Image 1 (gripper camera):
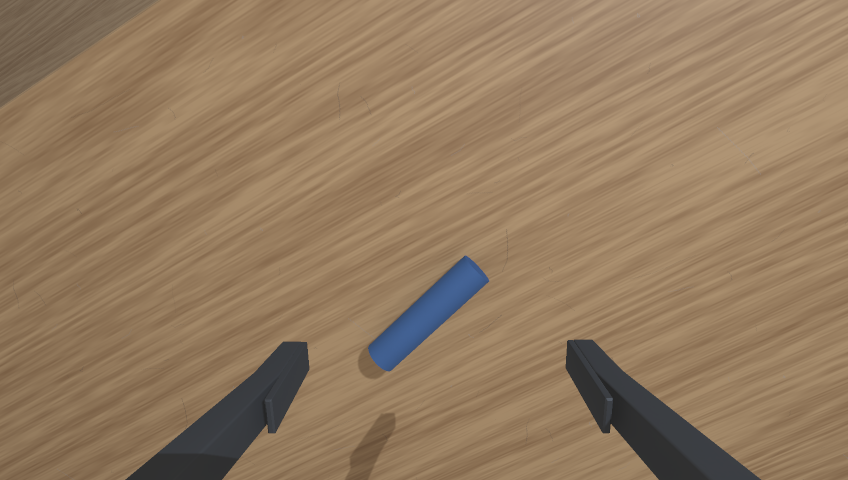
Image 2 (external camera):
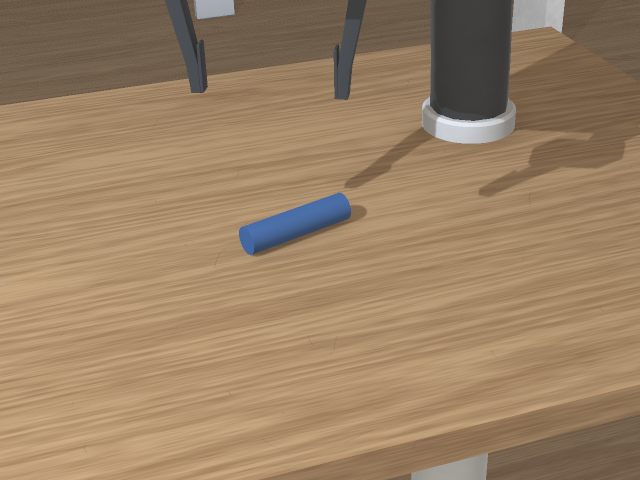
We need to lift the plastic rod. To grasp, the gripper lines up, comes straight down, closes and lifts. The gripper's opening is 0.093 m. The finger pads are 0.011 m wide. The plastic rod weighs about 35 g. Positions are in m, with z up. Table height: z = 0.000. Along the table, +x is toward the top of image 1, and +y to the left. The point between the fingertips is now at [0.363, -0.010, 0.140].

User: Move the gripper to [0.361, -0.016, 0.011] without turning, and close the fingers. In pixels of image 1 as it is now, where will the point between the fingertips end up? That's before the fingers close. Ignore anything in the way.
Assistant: [443, 258]

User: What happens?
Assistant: It slips out as the fingers close.

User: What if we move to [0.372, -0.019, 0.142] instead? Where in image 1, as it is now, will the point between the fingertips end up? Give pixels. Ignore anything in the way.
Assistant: [461, 333]

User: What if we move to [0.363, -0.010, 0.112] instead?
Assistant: [435, 322]
